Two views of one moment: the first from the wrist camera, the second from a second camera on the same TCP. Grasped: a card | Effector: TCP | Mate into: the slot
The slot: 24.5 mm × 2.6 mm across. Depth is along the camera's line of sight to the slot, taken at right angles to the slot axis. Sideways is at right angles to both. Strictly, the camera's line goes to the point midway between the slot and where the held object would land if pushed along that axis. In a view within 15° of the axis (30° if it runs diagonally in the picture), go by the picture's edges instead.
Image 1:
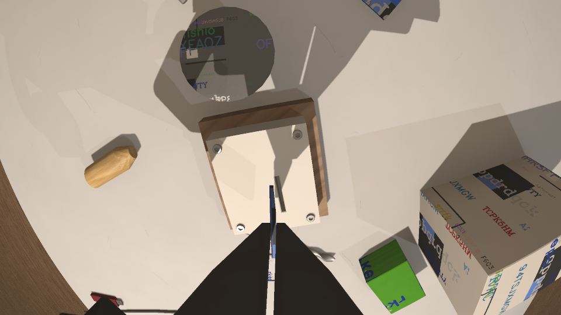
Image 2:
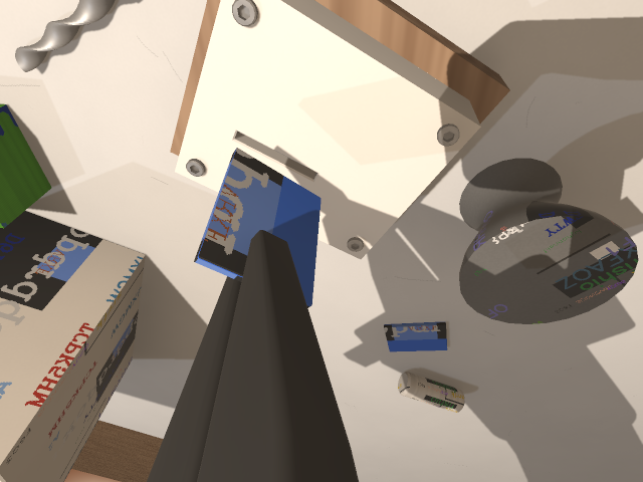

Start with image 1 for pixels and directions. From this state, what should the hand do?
Tilt the card's tail end 3° to the left and 7° away from the viewer, pivoting on its leading end. Roll it 10° anticlockwise, as seen from its tail end. Move the card 0.48 cm to the right and 0.13 cm away from the viewer. Then push it straight in.
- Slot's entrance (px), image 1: (280, 194)
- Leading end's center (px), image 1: (271, 205)
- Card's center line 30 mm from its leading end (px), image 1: (273, 234)
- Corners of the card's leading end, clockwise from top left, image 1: (269, 185), (273, 185), (273, 225), (270, 225)
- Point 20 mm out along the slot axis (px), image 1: (280, 213)
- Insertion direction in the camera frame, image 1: [-0.01, -0.38, 0.92]
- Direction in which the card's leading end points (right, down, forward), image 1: [-0.06, -0.26, 0.96]
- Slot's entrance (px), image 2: (276, 156)
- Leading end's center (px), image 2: (279, 176)
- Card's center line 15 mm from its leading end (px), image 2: (270, 220)
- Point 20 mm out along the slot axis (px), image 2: (258, 198)
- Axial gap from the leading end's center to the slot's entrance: 1.42 cm
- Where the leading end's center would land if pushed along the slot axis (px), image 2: (290, 148)
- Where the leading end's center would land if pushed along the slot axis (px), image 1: (272, 192)
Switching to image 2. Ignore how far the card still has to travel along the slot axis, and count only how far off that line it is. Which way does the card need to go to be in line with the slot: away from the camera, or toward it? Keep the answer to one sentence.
It needs to go away from the camera.
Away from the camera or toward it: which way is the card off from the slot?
toward
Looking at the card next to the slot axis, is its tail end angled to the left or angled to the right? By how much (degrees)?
Right, 6°
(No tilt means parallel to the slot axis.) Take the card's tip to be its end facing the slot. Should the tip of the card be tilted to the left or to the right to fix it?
The tip should be tilted to the right.
